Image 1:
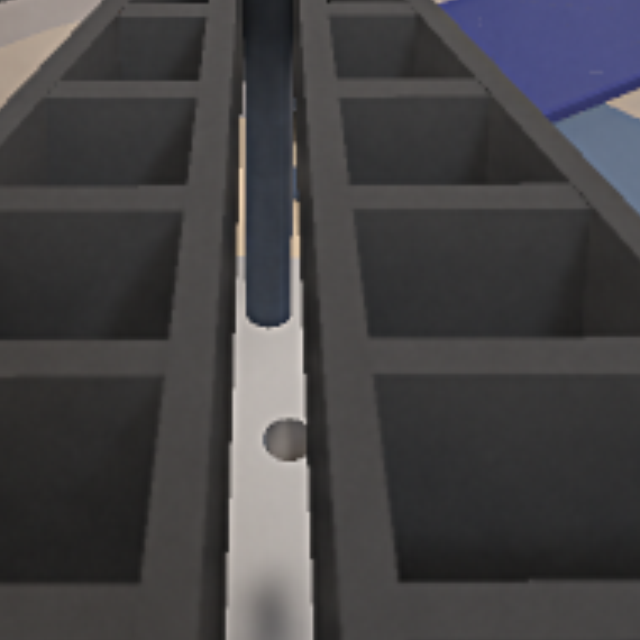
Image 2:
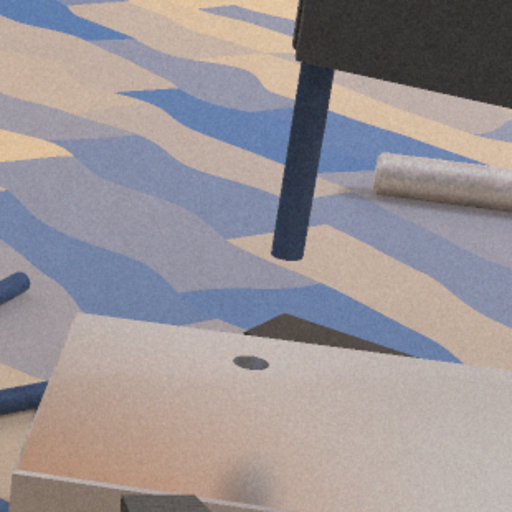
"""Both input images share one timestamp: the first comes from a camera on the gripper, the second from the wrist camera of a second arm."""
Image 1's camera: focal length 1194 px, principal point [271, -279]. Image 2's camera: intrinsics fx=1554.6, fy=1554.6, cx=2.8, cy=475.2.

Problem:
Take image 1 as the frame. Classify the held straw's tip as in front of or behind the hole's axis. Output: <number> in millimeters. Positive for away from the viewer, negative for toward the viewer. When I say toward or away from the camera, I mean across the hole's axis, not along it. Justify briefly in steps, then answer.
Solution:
Image 1: tip at [268, 310], hole at [288, 439]
Image 2: tip at [287, 255], hole at [251, 362]
Let g be the gap along the axis, d the offset away from image 1's camera, and s the offset to the right in image 1
s ≈ -2.0 mm
In image 1 it looks 10.8 mm out along the axis: 0.71 g + 0.71 d + 0.01 s = 10.8
In image 2 it looks 2.6 mm across the axis (right is positive): -1.0 d - 0.08 s = 2.6
Solving: g = 17.7 mm, d = -2.4 mm
=> -2.4
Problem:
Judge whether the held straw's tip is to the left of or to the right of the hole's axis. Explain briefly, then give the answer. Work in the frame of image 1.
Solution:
Tip at [268, 310], hole at [288, 439]
Gap along the axis ≈ 17.9 mm
Pushed straight in, it lands at [269, 459]
Its miss has a component of 19.9 px to the left
Scale that way ≈ 9.72 px/mm
Offset = 19.9 / 9.72 = 2.0 mm
=> left
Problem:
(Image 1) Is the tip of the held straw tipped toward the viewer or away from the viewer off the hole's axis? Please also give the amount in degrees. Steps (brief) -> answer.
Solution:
Tip at [268, 310]
30 mm back along its center line: [267, 33]
If it were straight, that would be at [267, 33]
The difference has a component of 0.0 px away from the viewer
At about 5.41 px/mm, that's 0.0 / 5.41 = 0.0 mm
Its upper end leans asin(0.0 / 30) = 0° that way
=> 0 degrees
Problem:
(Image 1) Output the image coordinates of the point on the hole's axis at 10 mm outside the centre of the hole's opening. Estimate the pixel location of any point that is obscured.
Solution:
[289, 358]
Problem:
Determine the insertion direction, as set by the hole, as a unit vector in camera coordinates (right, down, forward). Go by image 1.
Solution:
[0.00, 0.97, 0.24]
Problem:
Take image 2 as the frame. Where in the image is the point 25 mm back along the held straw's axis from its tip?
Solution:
[315, 80]
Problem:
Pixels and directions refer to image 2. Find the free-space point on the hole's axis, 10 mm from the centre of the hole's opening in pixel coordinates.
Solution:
[261, 300]
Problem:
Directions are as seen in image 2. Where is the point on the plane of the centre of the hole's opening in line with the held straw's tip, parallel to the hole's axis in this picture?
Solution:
[268, 370]
